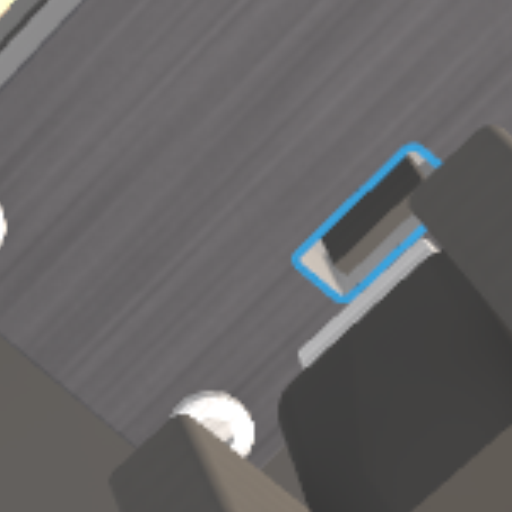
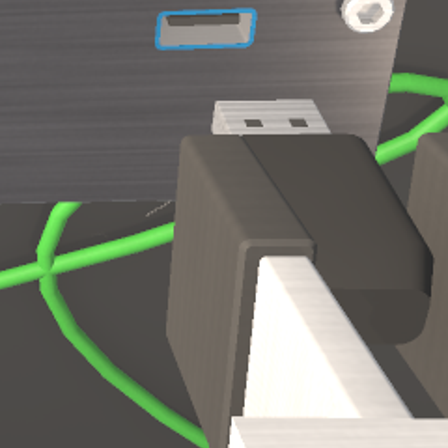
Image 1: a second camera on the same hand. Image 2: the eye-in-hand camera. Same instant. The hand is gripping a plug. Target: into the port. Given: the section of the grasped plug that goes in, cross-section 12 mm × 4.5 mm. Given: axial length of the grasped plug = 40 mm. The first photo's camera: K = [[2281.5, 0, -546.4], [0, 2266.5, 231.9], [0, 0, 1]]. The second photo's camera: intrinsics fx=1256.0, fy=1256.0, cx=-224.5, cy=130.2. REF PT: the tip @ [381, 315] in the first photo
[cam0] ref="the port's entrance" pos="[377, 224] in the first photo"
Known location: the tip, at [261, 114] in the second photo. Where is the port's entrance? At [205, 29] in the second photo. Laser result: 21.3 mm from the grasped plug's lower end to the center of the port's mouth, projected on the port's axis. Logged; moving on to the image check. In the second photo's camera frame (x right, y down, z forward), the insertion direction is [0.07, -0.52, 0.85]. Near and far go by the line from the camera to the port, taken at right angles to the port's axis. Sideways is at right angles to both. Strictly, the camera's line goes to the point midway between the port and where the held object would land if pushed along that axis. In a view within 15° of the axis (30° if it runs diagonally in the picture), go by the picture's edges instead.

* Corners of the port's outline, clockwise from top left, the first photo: [297, 259], [412, 148], [459, 187], [343, 297]
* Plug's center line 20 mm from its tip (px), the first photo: [432, 407]
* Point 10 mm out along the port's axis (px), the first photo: [398, 258]
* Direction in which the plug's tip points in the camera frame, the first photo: [0.22, -0.26, 0.94]
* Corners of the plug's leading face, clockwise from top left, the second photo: [215, 100], [313, 98], [307, 129], [210, 130]
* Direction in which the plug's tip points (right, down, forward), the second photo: [0.08, -0.53, 0.85]
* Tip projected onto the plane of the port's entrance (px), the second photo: [223, 37]
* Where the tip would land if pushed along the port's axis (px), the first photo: [339, 235]
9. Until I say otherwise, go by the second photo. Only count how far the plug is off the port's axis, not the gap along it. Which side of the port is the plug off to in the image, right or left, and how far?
Right, 2 mm
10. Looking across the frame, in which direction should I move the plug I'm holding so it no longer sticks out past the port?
To the left.
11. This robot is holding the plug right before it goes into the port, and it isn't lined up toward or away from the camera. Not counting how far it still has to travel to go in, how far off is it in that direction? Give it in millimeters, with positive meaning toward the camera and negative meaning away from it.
-2 mm
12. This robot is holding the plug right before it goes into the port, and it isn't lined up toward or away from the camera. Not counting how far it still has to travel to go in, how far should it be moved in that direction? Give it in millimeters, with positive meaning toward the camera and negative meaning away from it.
+2 mm
